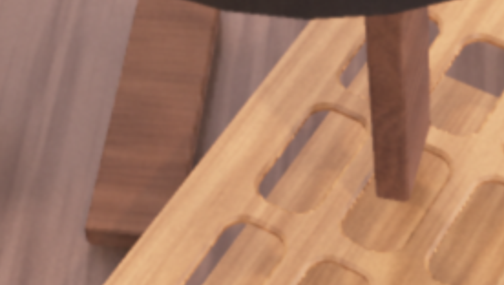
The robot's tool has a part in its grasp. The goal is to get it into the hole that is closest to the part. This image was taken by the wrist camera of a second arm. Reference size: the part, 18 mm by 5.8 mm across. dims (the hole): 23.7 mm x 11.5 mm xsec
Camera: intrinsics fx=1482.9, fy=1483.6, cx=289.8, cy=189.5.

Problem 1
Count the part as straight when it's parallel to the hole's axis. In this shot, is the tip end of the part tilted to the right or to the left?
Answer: It's tilted to the right.

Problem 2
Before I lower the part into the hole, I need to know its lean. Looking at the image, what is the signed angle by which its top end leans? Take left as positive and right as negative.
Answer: 4°

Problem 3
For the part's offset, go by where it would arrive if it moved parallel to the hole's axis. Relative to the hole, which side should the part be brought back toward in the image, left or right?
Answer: Left

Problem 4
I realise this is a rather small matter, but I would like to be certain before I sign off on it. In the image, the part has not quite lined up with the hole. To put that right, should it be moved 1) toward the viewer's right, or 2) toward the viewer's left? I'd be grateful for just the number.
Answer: 2

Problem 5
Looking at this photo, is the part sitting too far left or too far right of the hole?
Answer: It's sitting too far right.

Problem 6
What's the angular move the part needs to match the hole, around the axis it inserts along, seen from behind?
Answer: 15 degrees clockwise

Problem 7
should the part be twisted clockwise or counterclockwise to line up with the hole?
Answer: clockwise

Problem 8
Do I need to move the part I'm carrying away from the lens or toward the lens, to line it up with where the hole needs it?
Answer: I need to move it toward the lens.

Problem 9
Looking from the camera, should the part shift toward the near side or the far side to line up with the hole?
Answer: Near side

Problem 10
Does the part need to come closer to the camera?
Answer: Yes.
